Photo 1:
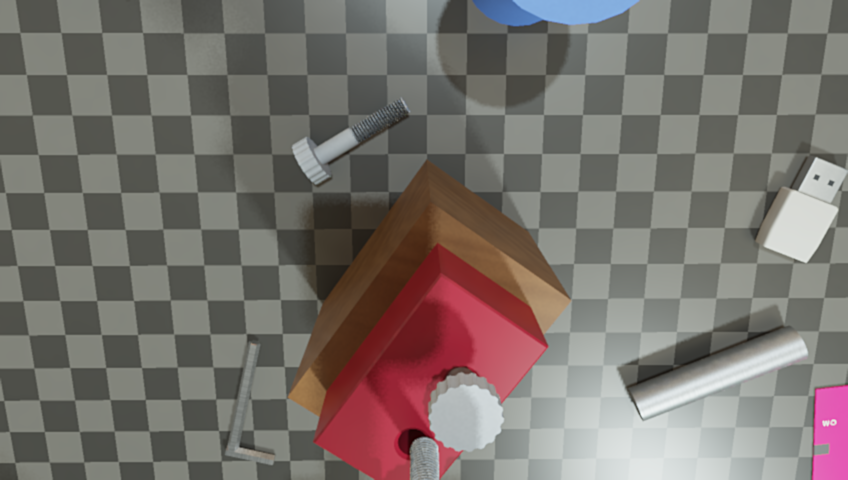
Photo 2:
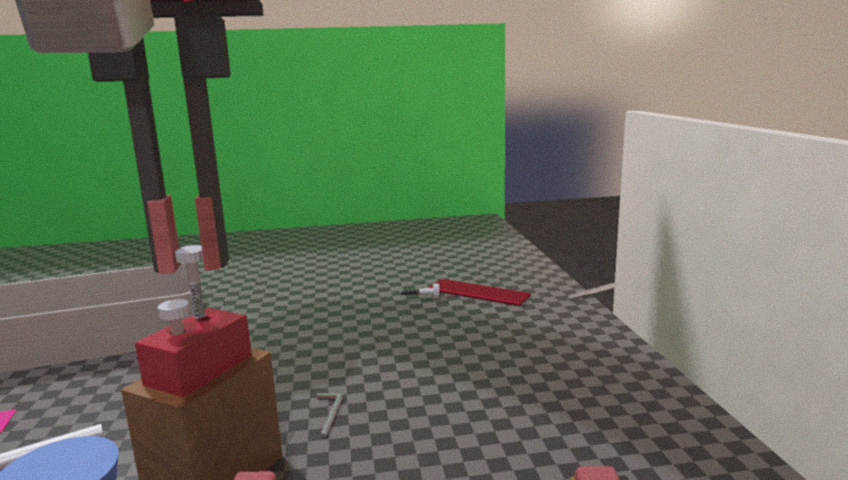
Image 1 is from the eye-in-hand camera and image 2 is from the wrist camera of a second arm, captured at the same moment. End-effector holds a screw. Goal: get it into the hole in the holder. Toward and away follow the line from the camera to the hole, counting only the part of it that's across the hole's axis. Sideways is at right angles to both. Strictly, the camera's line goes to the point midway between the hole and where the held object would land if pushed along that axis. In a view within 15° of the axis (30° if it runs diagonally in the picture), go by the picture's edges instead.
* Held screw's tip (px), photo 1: x=424, y=448
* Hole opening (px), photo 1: x=412, y=444
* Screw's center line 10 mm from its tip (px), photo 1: x=424, y=476
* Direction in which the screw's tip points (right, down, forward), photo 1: [-0.01, -0.27, 0.96]
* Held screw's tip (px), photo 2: x=199, y=316
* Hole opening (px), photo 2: x=204, y=318
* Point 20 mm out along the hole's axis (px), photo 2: x=199, y=282
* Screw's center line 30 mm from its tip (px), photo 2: x=191, y=262
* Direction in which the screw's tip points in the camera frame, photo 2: [0.03, 0.96, 0.29]
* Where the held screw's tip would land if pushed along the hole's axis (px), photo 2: x=199, y=318
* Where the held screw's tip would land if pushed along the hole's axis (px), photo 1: x=424, y=445

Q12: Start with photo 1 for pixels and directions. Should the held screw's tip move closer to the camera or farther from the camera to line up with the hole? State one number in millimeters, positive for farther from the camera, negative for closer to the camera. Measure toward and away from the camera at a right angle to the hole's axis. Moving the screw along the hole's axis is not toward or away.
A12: -0.2

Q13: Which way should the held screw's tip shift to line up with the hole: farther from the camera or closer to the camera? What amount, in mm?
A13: Closer, 0.2 mm
